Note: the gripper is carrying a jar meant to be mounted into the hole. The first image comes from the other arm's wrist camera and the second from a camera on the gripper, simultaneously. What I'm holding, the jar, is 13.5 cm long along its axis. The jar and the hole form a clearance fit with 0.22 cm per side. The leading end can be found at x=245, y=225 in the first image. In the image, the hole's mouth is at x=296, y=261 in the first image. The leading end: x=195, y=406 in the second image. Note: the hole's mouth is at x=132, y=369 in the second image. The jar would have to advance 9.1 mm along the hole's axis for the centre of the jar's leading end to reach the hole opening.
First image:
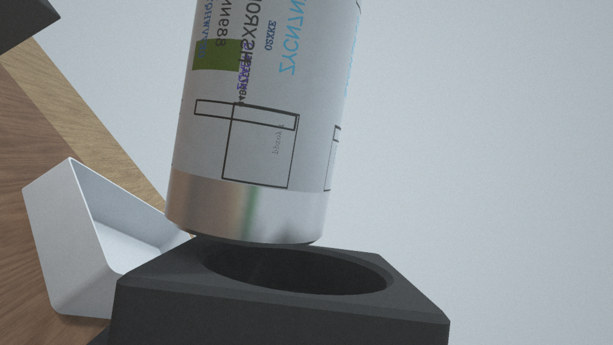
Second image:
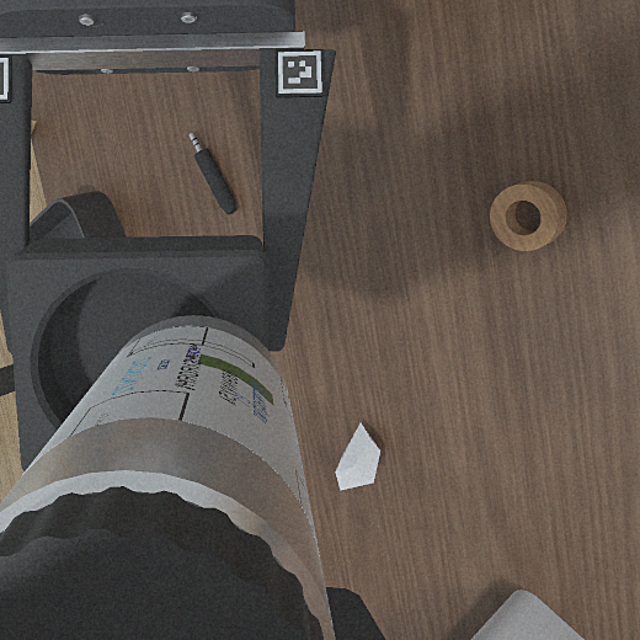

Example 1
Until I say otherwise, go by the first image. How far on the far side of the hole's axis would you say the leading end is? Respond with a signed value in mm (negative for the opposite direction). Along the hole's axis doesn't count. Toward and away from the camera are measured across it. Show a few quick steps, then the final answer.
The first image: leading end at x=245, y=225, hole at x=296, y=261
The second image: leading end at x=195, y=406, hole at x=132, y=369
Let g be the gap along the axis, d the offset away from the first image's camera, and s the offset to the right in the first image
s ≈ -19.7 mm
In the first image it looks 10.8 mm out along the axis: 0.98 g + 0.22 d + 0.02 s = 10.8
In the second image it looks 4.5 mm out along the axis: 0.35 g + 0.85 d + 0.39 s = 4.5
Solving: g = 9.0 mm, d = 10.6 mm
Answer: +10.6
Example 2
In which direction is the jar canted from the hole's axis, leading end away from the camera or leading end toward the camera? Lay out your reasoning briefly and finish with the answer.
If it were straight, the jar would be seen about 82° from end-on
It's seen about 77° from end-on
Its tail end leans 82 - 77 = 5° toward the camera, so its leading end points away from the camera
Answer: away
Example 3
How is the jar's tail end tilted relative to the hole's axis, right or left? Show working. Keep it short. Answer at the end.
Leading end at x=245, y=225
50 mm back along its center line: x=267, y=93
If it were straight, that would be at x=263, y=95
The difference has a component of 5.0 px right
At about 2.67 px/mm, that's 5.0 / 2.67 = 1.9 mm
Its tail end leans asin(1.9 / 50) = 2° that way, so its leading end points left
Answer: right
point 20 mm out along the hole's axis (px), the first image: x=303, y=204
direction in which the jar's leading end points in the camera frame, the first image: [-0.17, 0.99, 0.03]
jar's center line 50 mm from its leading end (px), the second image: x=180, y=469
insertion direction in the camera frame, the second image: [0.01, -0.20, 0.98]
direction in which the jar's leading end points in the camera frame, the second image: [0.06, -0.13, 0.99]
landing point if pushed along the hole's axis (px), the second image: x=196, y=395
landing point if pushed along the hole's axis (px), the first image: x=242, y=249
